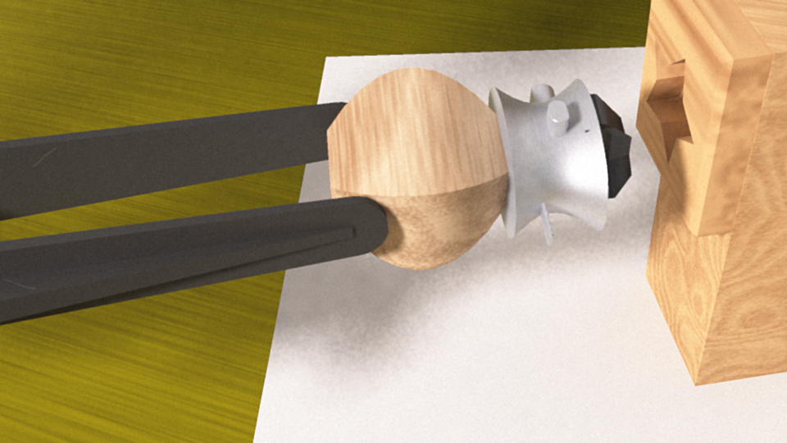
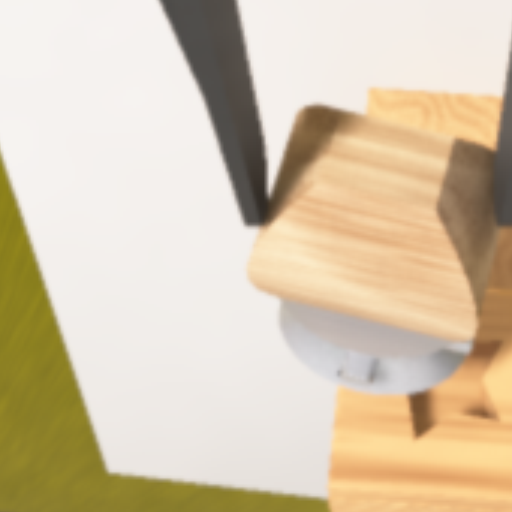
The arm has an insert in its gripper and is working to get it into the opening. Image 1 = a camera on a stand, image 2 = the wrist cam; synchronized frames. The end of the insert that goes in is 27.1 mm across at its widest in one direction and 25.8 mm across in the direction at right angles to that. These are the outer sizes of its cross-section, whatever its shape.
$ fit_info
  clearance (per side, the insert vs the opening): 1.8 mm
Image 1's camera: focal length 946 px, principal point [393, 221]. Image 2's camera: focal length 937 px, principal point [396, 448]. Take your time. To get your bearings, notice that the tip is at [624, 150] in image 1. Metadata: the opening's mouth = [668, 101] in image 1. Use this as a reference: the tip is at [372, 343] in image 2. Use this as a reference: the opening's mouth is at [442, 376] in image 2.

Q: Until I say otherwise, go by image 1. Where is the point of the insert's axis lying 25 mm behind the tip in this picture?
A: [522, 159]
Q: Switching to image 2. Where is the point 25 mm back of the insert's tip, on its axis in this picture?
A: [376, 294]
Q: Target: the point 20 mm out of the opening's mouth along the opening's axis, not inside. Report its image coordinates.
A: [447, 341]
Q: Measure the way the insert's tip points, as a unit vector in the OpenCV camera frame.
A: [-0.06, 0.28, 0.96]
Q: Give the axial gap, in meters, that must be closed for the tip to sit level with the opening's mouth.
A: 0.0170 m
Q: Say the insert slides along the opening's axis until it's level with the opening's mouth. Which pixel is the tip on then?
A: [373, 373]
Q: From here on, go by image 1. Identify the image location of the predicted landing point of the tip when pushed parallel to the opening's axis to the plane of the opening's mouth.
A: [692, 140]
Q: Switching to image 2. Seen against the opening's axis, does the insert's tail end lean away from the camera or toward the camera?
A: toward
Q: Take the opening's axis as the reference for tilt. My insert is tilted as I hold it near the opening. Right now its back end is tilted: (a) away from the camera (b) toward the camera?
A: b
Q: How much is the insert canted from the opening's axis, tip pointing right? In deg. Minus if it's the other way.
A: -2.8
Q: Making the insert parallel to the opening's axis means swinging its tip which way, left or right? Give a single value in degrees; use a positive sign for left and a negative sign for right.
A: -2.8
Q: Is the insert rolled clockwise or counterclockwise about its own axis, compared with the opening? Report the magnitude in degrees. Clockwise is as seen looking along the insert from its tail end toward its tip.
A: clockwise, 9.7°
